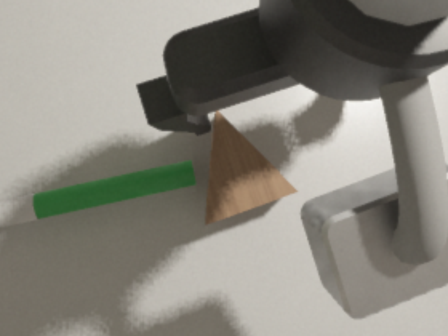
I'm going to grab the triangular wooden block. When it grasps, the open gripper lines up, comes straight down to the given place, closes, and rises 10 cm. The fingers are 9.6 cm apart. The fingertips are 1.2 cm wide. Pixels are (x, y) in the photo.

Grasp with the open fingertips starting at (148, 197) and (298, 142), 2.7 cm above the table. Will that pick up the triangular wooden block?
Yes.
